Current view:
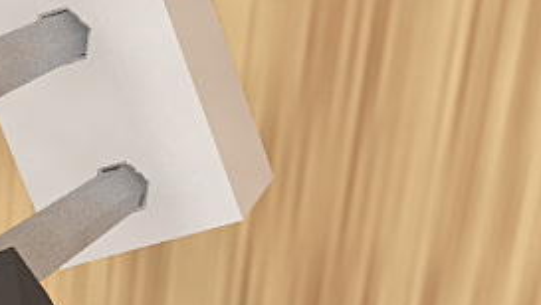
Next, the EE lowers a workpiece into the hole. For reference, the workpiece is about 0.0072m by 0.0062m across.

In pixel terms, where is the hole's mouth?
[121, 189]

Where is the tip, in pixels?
[120, 190]

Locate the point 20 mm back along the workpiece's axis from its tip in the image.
[63, 228]

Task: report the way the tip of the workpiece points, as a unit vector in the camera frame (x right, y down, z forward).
[0.11, -0.24, 0.97]

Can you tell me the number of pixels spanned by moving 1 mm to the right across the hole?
6.8

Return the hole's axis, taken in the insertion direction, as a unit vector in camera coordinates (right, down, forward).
[0.10, -0.30, 0.95]

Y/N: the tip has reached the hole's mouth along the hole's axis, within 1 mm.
yes

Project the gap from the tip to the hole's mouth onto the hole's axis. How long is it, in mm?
0.3 mm

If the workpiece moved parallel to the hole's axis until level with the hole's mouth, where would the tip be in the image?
[121, 189]

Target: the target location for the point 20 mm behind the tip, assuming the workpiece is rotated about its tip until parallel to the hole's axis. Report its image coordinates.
[67, 238]

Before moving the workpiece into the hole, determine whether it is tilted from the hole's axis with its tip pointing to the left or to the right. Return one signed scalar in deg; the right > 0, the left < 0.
1

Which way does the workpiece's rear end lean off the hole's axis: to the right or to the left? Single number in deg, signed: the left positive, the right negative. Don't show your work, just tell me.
1

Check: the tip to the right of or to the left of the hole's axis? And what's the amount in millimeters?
0.1 mm left

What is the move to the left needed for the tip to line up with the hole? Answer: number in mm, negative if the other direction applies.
-0.1

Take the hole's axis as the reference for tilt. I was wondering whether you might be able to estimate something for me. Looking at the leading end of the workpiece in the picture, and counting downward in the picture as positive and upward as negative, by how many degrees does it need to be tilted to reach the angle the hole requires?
-3°

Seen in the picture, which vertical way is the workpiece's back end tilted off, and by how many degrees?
Up, 3°
